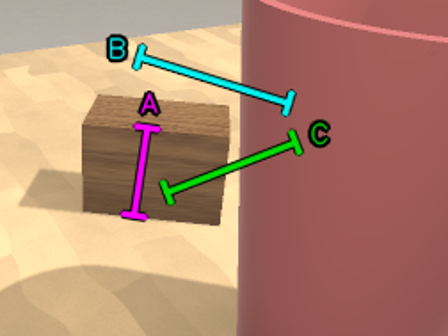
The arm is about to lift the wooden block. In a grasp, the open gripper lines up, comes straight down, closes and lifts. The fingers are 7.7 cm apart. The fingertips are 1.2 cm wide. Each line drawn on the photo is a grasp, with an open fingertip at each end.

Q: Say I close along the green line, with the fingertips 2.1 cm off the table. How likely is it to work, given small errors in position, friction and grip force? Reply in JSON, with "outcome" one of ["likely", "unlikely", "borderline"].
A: {"outcome": "unlikely"}
